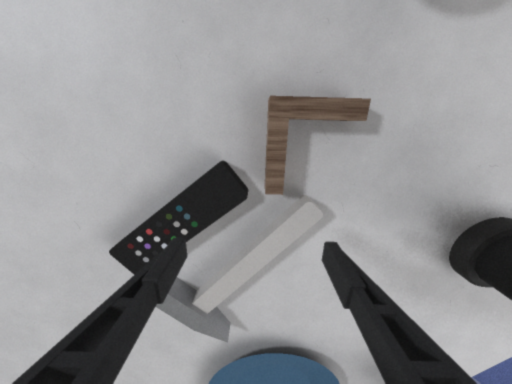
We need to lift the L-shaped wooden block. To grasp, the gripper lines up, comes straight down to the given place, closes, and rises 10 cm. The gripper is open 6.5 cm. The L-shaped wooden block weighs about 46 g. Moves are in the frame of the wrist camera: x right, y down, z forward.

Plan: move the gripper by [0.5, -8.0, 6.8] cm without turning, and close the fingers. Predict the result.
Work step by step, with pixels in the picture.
Open fingertips: [221, 128] and [300, 130]
Their height above the table: 4.2 cm
Way in: clear.
Between the pads: nothing. They close 1.5 cm short of it.
Answer: The fingers miss it, and close on air.
